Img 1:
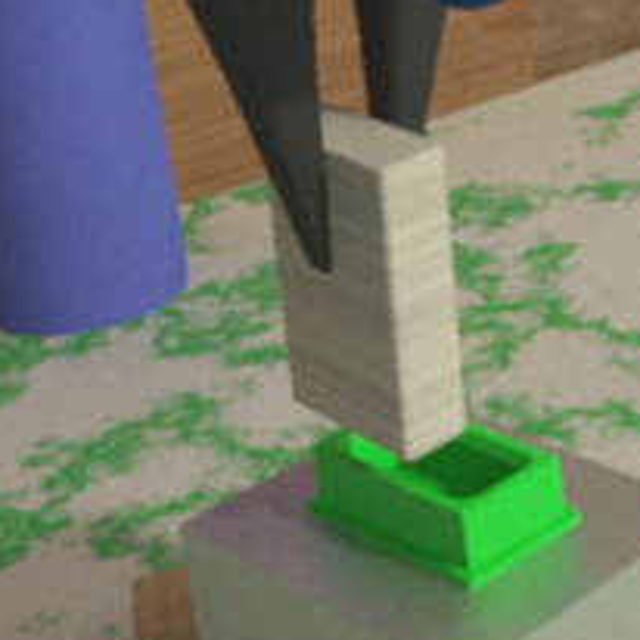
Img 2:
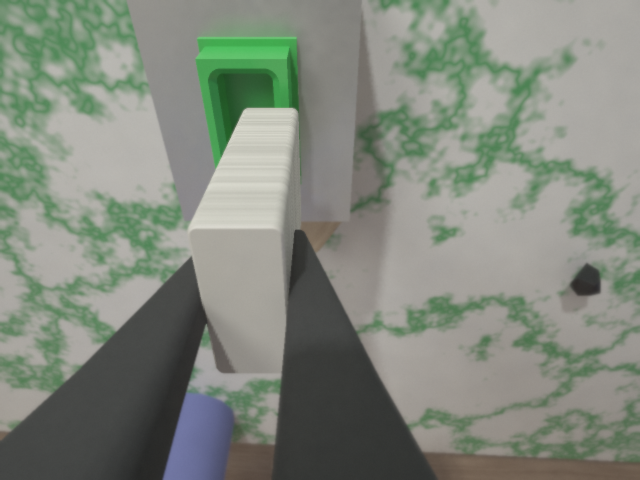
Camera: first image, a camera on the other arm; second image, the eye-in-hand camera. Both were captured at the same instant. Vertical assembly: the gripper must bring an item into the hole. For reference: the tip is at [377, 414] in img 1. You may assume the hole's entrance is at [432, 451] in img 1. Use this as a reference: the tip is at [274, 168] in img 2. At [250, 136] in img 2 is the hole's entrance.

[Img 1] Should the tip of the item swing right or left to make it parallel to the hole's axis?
Right

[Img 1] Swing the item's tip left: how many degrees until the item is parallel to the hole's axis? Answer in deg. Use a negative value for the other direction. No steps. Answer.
-3

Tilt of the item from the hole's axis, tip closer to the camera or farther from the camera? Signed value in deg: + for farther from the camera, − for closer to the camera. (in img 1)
4

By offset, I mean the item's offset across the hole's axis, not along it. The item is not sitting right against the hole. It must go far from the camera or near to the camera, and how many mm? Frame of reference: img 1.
Far from the camera, by 0.7 mm.

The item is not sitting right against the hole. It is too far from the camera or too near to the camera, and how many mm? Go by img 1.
Too near to the camera, by 0.7 mm.

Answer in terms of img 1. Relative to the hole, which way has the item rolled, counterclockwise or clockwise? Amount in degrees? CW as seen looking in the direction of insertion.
0°

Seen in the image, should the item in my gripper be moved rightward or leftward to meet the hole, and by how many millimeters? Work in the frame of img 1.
Rightward, 9.3 mm

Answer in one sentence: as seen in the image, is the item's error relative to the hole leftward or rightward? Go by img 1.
Its error is leftward.
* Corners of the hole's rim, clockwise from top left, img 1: [342, 443], [403, 411], [525, 460], [464, 496]
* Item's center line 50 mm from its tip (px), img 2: [251, 280]
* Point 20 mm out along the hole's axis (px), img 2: [239, 171]
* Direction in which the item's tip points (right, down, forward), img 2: [0.00, -0.57, 0.82]
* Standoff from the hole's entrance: 10.1 mm
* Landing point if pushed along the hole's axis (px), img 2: [277, 151]
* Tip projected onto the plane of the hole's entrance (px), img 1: [384, 461]

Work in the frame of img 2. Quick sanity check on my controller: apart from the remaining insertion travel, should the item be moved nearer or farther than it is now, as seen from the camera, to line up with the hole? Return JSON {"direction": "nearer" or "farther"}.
{"direction": "nearer"}

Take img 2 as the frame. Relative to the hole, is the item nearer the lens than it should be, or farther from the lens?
Farther
